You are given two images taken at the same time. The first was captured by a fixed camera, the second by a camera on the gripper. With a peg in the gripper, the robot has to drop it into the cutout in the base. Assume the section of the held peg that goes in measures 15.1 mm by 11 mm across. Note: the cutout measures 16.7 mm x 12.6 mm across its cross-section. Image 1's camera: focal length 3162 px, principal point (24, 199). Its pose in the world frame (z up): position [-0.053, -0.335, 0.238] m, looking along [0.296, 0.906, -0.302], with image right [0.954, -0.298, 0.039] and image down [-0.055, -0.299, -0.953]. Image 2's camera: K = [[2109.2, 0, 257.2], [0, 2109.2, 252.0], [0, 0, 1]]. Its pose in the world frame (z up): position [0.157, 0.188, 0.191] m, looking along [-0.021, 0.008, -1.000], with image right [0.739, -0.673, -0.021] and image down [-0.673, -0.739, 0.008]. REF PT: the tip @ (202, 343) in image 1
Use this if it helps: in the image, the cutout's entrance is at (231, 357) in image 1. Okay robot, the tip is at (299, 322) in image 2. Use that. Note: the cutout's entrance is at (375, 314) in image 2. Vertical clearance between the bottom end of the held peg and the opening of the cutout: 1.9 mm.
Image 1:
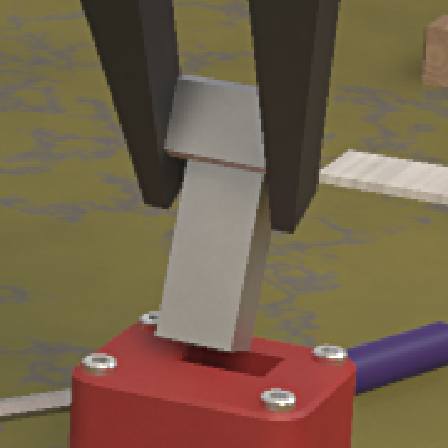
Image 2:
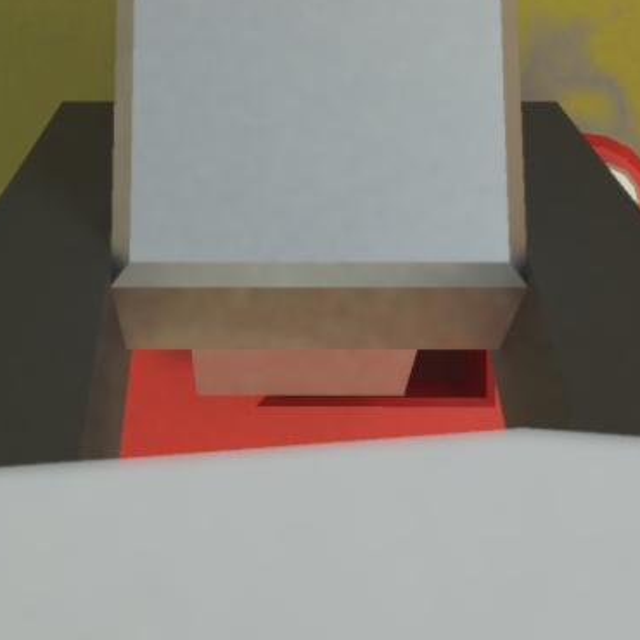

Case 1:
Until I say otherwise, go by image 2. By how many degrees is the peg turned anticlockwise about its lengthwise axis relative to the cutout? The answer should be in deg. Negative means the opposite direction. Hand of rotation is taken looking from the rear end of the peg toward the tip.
0

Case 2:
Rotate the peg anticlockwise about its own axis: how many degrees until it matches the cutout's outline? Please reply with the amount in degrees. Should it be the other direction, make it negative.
0

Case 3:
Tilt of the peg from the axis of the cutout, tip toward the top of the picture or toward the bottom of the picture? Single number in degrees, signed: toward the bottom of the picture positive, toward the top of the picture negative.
17

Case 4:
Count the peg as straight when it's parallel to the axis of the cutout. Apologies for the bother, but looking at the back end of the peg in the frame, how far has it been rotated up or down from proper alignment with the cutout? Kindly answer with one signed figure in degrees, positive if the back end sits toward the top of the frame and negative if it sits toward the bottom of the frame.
+17°

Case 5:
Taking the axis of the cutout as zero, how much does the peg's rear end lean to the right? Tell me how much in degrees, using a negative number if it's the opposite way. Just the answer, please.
1

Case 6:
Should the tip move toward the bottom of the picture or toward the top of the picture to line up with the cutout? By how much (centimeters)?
0.05 cm up
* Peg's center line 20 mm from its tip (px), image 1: (222, 238)
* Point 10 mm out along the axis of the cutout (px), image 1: (234, 306)
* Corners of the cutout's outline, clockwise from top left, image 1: (177, 359), (202, 339), (285, 355), (261, 375)
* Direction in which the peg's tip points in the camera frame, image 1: [-0.18, 0.98, 0.04]
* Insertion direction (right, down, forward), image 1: [-0.04, 0.95, 0.30]
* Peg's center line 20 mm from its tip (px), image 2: (305, 244)
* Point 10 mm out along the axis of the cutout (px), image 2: (380, 319)
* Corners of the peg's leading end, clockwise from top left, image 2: (198, 251), (400, 251), (403, 395), (197, 395)
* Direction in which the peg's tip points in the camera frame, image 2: [0.00, 0.28, 0.96]
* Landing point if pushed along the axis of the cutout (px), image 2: (299, 321)
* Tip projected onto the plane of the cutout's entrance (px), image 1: (202, 352)

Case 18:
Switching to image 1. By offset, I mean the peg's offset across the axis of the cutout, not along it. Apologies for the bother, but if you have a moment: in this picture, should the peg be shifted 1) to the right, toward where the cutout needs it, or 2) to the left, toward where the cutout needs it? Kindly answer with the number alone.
1

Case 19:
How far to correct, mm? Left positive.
-5.5 mm
